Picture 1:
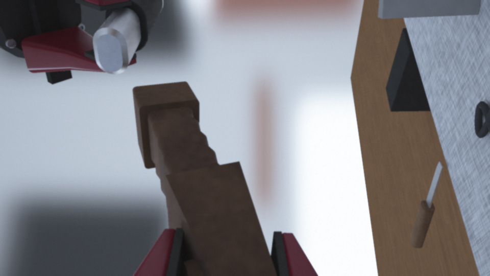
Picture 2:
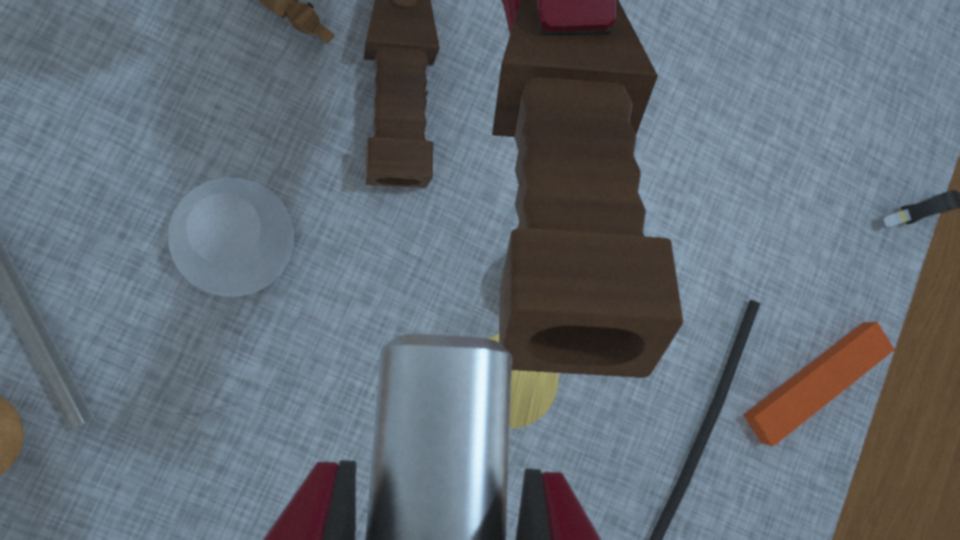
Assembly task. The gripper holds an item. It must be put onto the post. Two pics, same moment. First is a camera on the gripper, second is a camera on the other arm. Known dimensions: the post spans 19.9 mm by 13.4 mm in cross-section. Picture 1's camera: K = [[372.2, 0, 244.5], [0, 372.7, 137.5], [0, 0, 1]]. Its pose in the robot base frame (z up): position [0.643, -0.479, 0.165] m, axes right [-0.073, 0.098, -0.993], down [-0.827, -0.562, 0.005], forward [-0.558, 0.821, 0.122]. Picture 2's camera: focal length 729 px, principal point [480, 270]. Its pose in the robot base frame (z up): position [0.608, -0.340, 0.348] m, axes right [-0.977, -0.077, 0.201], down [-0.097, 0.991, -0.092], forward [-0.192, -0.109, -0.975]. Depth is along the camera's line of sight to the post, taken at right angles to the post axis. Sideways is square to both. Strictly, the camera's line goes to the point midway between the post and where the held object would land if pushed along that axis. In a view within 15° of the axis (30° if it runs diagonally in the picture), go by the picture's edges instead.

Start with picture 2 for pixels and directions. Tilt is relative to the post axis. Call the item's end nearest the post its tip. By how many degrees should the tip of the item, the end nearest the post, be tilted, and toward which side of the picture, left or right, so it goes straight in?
2° to the left
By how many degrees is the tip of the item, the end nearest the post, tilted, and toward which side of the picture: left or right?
2° to the right
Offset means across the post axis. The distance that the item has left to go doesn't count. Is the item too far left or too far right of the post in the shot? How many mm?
Right, 23 mm
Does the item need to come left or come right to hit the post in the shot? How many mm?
Left, 23 mm
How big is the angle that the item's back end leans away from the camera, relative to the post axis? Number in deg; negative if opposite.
18
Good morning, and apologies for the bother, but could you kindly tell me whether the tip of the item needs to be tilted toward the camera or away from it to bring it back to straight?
Away
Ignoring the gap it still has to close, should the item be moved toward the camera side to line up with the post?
Yes
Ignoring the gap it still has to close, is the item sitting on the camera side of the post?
No
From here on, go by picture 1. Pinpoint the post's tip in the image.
[109, 53]
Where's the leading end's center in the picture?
[162, 114]
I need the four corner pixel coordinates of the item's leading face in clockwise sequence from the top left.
[131, 86], [188, 80], [189, 138], [138, 146]
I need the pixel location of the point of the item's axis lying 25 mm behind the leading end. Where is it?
[175, 146]
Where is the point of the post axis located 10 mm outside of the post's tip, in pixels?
[103, 63]
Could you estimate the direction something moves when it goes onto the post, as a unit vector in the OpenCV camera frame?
[-0.07, -0.55, 0.83]
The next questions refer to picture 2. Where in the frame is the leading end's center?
[585, 346]
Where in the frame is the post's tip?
[447, 340]
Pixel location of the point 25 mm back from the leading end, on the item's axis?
[578, 236]
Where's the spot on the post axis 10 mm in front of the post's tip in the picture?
[450, 277]
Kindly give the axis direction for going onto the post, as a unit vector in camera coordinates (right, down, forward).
[-0.04, 0.96, -0.27]
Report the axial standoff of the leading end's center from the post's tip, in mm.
4 mm
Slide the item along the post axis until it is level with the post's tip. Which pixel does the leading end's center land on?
[585, 367]
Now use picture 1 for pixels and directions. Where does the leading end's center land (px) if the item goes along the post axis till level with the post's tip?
[163, 110]
